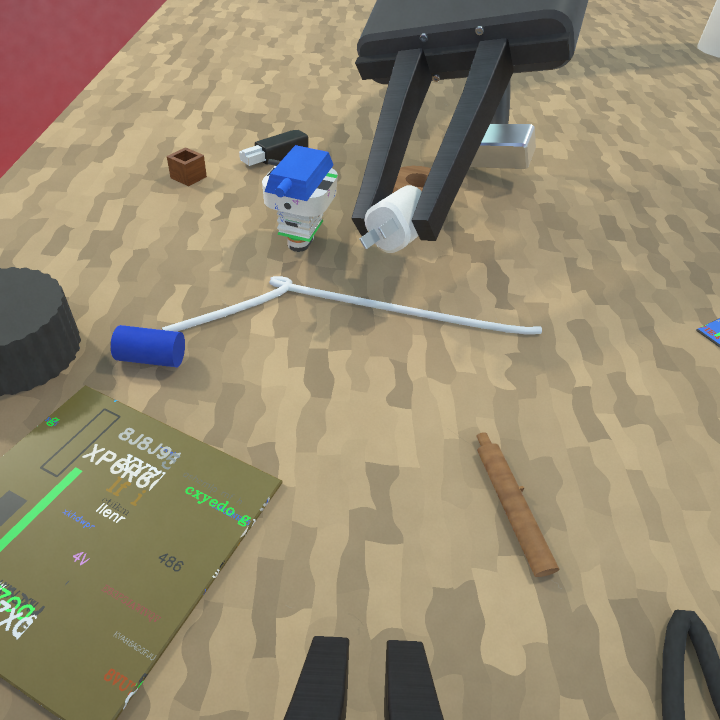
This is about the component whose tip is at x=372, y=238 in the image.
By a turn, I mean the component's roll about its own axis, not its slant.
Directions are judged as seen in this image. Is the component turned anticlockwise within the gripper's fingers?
Yes
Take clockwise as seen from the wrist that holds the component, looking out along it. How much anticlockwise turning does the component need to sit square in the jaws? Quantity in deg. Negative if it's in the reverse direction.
28
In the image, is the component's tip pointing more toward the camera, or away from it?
Toward
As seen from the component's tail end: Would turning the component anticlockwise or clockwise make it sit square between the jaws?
Anticlockwise
